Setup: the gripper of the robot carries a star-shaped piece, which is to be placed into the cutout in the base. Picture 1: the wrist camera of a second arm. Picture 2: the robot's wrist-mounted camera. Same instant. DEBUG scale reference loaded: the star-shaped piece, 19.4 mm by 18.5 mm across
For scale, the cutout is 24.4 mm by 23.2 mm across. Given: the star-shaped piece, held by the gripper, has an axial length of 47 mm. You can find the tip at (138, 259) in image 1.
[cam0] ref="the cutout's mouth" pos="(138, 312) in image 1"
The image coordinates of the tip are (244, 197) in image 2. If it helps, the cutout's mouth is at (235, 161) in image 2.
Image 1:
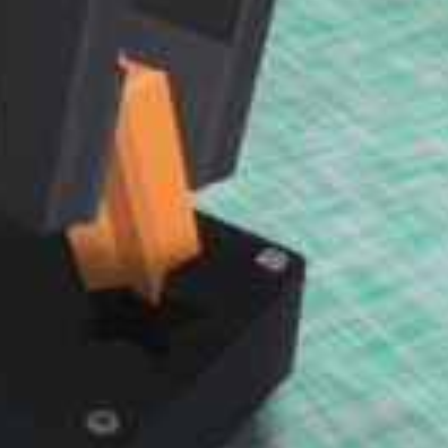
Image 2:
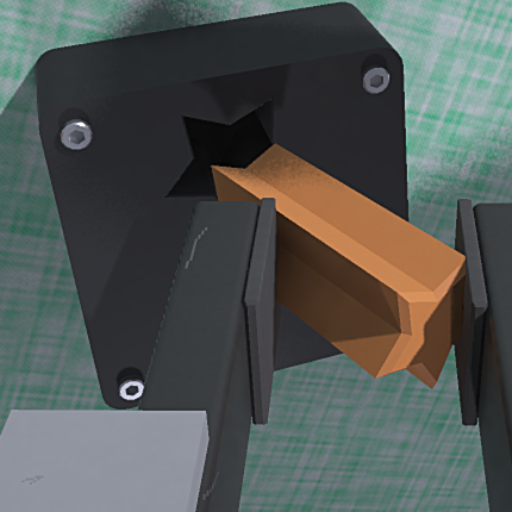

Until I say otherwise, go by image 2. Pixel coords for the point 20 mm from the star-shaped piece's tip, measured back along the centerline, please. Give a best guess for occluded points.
(316, 247)
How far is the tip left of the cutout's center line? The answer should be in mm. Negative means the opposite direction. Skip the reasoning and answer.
0.8
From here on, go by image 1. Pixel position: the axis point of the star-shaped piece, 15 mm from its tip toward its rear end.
(124, 206)
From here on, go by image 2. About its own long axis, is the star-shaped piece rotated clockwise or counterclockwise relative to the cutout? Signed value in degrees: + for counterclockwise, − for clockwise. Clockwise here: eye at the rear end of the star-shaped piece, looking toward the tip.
-2.9
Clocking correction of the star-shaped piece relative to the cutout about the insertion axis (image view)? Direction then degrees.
CCW 2.9 deg
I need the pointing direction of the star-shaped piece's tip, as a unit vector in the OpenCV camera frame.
[-0.63, -0.33, 0.71]
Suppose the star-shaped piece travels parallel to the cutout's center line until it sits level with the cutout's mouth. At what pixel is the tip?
(232, 167)
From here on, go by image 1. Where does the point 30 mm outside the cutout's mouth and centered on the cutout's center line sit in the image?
(146, 164)
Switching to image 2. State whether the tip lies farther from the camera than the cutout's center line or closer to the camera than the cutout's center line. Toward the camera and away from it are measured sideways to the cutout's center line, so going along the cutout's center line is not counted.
farther
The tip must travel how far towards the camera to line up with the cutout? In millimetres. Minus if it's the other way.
0.9
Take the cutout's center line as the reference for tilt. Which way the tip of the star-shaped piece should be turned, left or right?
It should be turned to the right.
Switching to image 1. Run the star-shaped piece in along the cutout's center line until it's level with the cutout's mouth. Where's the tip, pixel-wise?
(135, 307)
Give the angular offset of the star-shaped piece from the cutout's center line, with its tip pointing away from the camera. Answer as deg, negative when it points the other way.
18.3
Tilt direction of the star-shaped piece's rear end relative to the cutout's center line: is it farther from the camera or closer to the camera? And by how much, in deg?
18.3° closer
